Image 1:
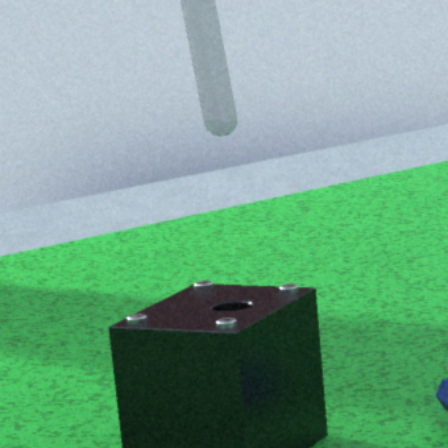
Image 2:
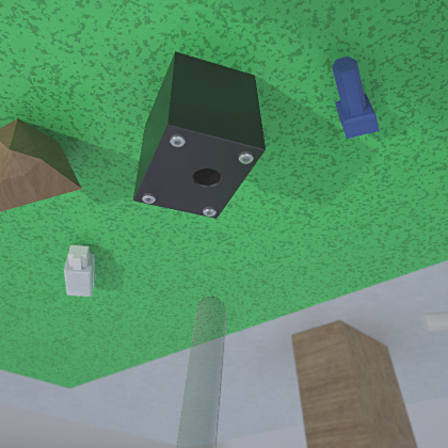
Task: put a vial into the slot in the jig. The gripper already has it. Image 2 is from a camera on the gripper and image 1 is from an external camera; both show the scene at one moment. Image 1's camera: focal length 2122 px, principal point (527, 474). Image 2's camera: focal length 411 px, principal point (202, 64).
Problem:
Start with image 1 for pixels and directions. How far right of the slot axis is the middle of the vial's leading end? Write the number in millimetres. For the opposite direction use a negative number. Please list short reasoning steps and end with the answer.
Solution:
Tip at (223, 135), slot at (231, 305)
Gap along the axis ≈ 45.0 mm
Pushed straight in, it lands at (239, 302)
Its miss has a component of 7.8 px right
Scale that way ≈ 3.76 px/mm
Offset = 7.8 / 3.76 = 2.1 mm
Answer: +2.1
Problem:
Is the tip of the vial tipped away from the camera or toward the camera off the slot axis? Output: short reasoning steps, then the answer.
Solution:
If it were straight, the vial would be seen about 81° from end-on
It's seen about 93° from end-on
Its rear end leans 93 - 81 = 12° away from the camera, so its tip points toward the camera
Answer: toward
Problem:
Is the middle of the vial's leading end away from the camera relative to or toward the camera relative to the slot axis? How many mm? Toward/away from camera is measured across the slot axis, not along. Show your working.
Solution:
Image 1: tip at (223, 135), slot at (231, 305)
Image 2: tip at (212, 299), slot at (207, 178)
Let g be the gap along the axis, d the offset away from image 1's camera, and s the offset to the right in image 1
s ≈ 2.1 mm
In image 1 it looks 44.4 mm out along the axis: 0.97 g + 0.23 d = 44.4
In image 2 it looks 34.4 mm out along the axis: 0.8 g - 0.59 d - 0.08 s = 34.4
Solving: g = 45.1 mm, d = 2.6 mm
Answer: away, 2.6 mm
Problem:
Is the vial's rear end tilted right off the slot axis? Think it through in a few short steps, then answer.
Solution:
Tip at (223, 135)
30 mm back along its center line: (201, 20)
If it were straight, that would be at (212, 19)
The difference has a component of 11.1 px left
At about 3.9 px/mm, that's 11.1 / 3.9 = 2.8 mm
Its rear end leans asin(2.8 / 30) = 5° that way, so its tip points right
Answer: no
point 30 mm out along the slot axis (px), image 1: (221, 194)
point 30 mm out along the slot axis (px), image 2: (207, 254)
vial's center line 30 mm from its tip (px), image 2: (199, 423)
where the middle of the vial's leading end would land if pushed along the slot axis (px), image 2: (211, 173)
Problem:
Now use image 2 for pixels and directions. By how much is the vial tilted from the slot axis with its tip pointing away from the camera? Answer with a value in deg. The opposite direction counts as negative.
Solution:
+11
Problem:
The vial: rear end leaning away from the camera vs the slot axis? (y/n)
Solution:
no
